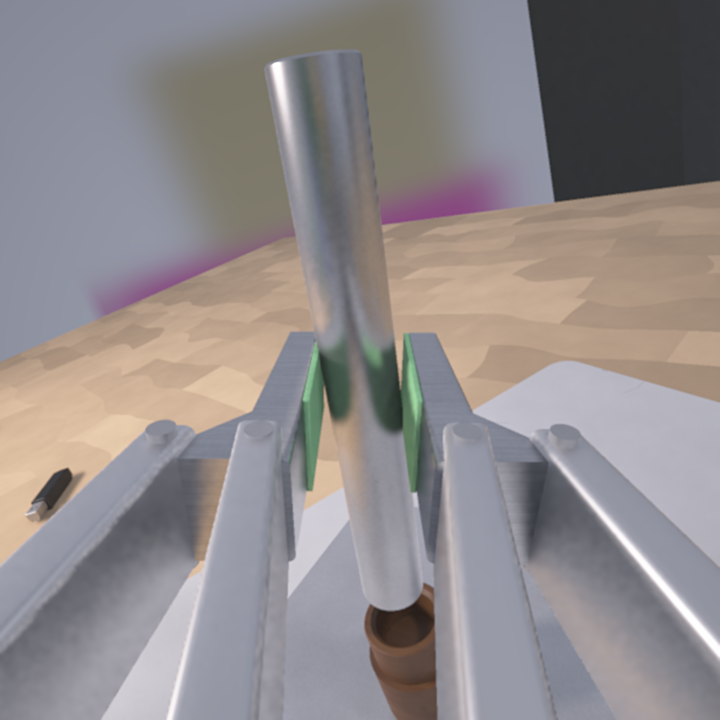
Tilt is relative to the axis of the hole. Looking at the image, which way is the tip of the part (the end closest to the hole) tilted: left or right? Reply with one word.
left
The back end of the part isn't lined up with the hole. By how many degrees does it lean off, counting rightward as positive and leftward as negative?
+8.3°
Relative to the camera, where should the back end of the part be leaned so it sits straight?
Away from the camera
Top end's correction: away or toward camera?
away
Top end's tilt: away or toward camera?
toward
